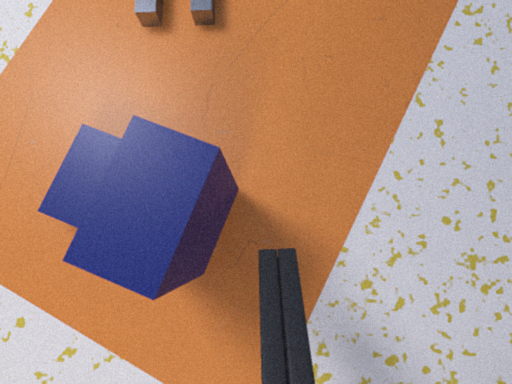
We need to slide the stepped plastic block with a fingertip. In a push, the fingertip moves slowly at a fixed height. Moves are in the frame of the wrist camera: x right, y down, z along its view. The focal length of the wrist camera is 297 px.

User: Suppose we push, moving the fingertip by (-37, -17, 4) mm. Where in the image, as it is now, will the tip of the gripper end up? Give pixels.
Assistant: (173, 216)

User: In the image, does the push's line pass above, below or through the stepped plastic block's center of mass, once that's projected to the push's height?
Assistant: Through it

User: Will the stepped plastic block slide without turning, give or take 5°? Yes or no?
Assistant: Yes

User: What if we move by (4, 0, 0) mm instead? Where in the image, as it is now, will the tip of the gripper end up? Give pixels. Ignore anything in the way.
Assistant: (287, 266)

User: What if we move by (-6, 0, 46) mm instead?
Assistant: (258, 243)

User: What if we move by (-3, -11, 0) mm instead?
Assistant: (266, 235)

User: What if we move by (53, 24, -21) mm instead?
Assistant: (475, 373)

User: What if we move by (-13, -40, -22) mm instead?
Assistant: (235, 138)

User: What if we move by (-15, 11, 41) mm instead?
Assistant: (240, 269)
